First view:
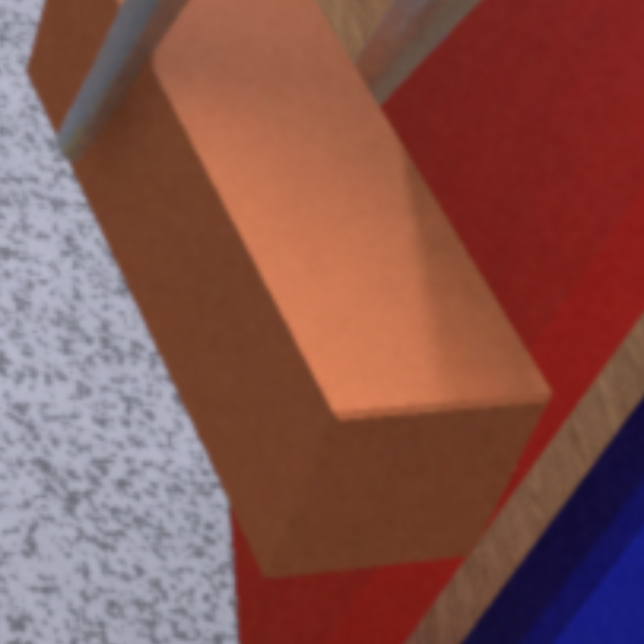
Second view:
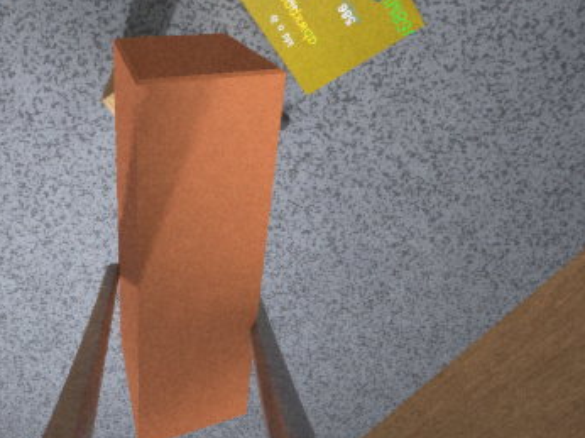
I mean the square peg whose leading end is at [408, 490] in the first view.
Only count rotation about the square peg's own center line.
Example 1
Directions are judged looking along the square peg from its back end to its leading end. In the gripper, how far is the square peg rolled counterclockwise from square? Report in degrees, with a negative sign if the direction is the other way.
-16.5

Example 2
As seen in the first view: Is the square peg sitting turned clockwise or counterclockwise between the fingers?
counterclockwise

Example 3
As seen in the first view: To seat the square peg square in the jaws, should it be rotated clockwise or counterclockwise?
clockwise
